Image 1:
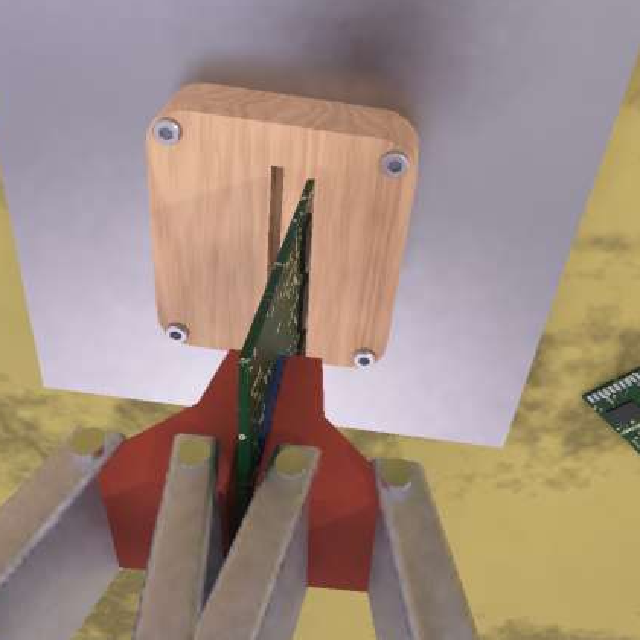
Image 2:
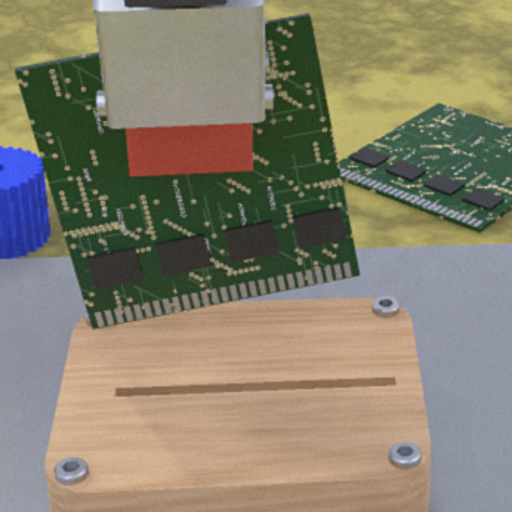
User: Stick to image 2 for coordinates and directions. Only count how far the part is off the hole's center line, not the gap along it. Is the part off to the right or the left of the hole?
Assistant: It's off to the left.
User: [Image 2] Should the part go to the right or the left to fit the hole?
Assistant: It should go to the right.
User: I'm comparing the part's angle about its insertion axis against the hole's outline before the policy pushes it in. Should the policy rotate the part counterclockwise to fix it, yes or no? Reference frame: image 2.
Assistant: No.
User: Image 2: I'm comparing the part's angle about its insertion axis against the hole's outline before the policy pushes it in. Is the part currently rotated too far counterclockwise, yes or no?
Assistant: Yes.
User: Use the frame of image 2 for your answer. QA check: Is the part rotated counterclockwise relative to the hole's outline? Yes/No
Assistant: Yes
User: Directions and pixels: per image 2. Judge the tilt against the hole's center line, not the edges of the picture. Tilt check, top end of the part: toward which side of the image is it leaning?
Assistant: Left
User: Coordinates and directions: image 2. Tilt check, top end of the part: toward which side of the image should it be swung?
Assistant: Right
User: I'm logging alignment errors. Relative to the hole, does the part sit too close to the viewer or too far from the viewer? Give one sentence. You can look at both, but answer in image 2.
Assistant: It sits too far from the viewer.
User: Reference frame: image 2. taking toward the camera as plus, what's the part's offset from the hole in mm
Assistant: -11 mm
